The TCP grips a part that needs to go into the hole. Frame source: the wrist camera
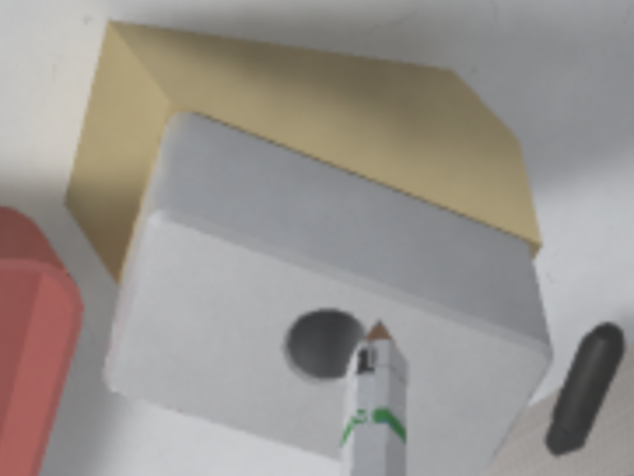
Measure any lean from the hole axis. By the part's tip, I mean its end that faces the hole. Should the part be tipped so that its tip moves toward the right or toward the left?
Its tip should move toward the left.
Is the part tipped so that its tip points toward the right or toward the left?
Its tip points toward the right.
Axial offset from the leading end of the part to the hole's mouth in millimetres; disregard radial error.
10.7 mm
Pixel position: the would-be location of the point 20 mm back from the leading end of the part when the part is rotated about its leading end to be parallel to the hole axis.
(383,392)
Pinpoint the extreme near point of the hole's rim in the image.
(326,312)
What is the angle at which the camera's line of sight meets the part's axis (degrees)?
31
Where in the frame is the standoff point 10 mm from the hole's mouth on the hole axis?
(328,380)
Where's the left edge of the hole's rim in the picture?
(287,349)
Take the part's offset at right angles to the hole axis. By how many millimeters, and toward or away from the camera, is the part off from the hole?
11.9 mm toward the camera.
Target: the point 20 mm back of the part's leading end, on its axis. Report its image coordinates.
(376,390)
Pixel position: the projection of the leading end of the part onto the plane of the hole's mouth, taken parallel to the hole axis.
(377,288)
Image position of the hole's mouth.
(328,348)
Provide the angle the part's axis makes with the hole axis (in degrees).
3
